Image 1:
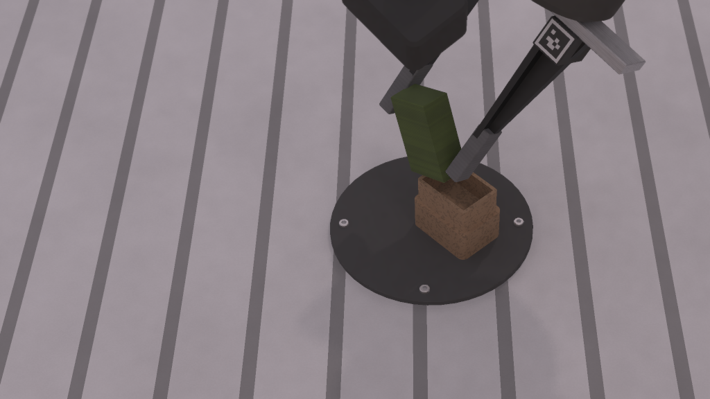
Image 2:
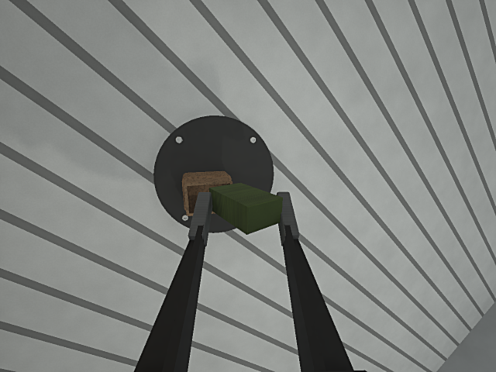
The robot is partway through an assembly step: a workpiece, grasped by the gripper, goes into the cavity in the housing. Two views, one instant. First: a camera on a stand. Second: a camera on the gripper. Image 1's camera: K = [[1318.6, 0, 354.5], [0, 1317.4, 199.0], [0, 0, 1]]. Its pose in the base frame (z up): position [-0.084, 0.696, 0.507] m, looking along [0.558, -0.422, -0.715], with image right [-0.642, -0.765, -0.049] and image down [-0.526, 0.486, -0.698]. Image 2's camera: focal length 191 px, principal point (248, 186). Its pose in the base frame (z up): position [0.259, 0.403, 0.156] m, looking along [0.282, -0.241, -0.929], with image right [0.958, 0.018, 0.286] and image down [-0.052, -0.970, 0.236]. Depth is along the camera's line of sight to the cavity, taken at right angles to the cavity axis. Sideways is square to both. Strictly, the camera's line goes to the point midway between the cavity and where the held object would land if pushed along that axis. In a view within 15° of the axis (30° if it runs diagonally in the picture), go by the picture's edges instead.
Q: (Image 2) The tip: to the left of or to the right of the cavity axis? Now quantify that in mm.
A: Right, 11.3 mm

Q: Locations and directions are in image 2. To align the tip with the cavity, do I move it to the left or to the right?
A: Left

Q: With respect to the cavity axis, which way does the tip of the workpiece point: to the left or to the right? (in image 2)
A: Left

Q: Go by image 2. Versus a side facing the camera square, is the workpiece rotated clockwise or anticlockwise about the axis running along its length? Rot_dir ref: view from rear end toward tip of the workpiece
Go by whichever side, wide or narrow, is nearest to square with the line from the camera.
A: Anticlockwise

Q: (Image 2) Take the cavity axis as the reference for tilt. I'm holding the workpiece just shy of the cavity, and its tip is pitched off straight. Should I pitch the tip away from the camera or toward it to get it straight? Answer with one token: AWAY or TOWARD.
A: AWAY

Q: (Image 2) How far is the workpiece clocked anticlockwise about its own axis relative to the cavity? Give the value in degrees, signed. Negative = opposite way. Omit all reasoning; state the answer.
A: 0
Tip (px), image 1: (438, 170)
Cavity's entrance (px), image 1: (457, 184)
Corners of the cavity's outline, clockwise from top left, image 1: (421, 179), (451, 159), (493, 190), (463, 210)
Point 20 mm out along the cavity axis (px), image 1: (457, 157)
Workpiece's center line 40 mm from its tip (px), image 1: (420, 104)
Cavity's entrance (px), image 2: (209, 198)
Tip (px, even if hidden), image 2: (225, 195)
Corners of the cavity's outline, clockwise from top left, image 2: (187, 186), (230, 183), (230, 209), (189, 213)
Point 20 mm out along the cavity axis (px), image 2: (212, 207)
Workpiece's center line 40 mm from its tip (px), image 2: (259, 212)
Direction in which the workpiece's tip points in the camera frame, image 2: [-0.60, -0.21, 0.78]
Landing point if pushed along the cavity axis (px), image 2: (224, 193)
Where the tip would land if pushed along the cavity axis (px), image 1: (438, 176)
